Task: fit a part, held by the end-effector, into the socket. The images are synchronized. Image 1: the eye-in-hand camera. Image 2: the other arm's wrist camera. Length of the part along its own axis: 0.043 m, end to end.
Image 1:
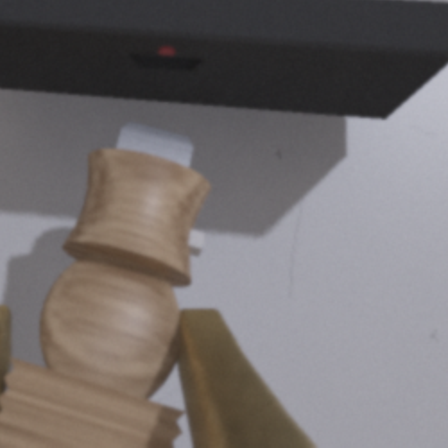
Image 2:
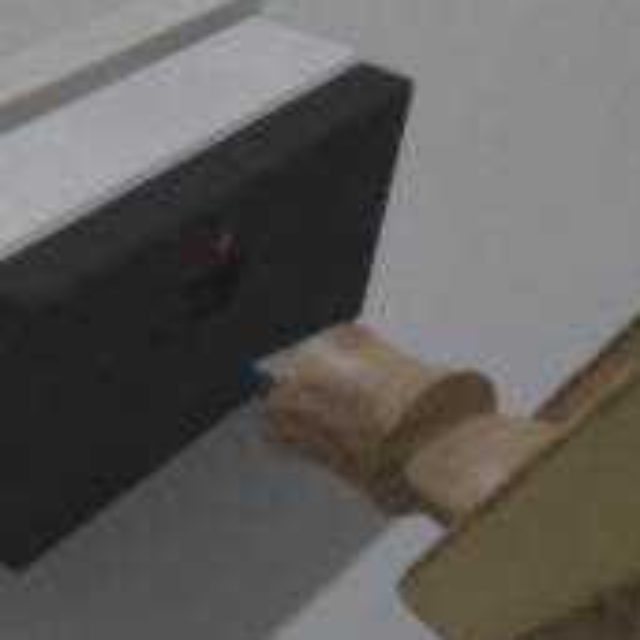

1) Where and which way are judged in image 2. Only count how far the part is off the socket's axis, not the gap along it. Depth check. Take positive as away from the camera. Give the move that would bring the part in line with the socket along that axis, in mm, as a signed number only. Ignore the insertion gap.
-2.6
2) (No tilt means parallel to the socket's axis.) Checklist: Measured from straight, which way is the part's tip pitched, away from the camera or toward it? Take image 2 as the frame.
The tip is pitched 14° away from the camera.
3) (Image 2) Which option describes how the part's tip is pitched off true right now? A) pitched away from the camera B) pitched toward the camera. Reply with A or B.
A
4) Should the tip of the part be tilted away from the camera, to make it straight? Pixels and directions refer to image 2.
No
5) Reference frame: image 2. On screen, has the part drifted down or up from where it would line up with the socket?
Down
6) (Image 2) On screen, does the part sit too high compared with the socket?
No
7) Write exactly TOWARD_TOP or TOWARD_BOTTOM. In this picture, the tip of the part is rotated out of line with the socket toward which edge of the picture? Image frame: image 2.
TOWARD_BOTTOM
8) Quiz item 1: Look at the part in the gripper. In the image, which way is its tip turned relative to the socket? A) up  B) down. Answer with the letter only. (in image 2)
B
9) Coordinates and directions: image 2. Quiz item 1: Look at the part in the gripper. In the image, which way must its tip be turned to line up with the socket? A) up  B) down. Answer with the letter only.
A
